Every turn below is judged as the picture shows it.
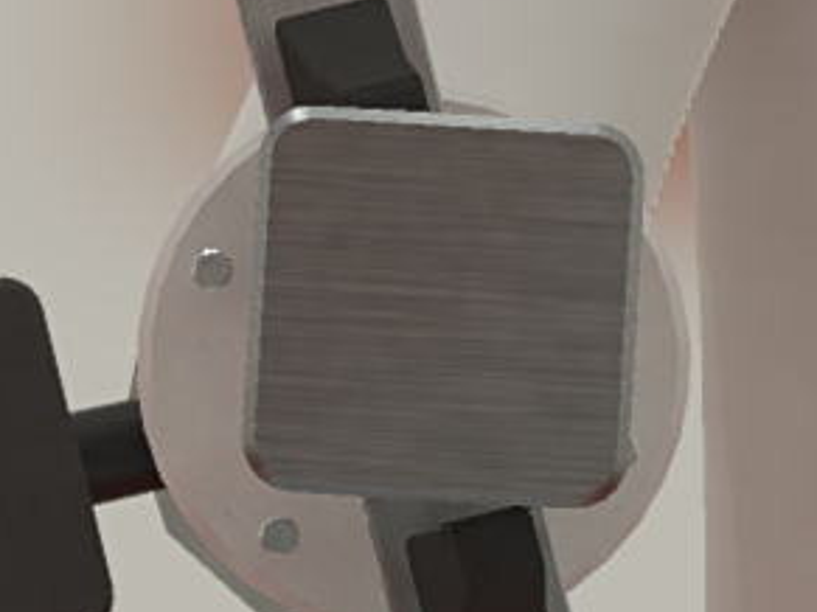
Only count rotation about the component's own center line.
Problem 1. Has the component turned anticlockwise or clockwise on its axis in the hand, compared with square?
clockwise
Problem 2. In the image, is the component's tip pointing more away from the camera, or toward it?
toward
